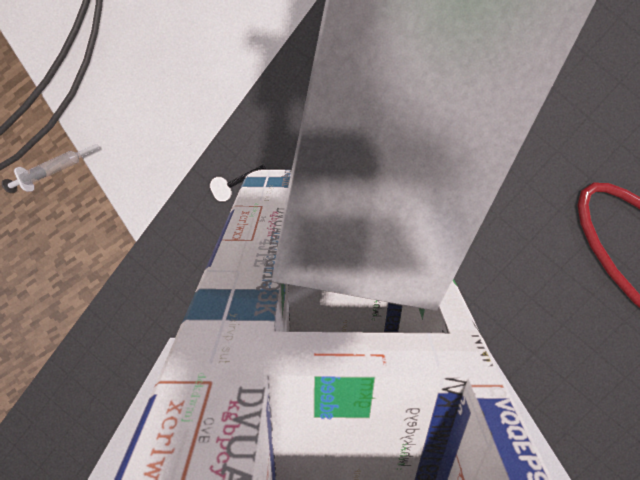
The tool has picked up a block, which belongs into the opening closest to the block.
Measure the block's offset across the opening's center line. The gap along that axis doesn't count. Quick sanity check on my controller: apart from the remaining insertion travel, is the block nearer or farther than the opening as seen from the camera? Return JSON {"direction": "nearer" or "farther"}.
{"direction": "farther"}
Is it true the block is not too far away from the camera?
No
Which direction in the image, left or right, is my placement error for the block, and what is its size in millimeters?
Left, 1.5 mm
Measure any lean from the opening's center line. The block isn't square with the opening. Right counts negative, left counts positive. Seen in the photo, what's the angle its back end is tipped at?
-12°
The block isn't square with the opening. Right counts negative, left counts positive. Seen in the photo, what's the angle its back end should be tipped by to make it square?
12°
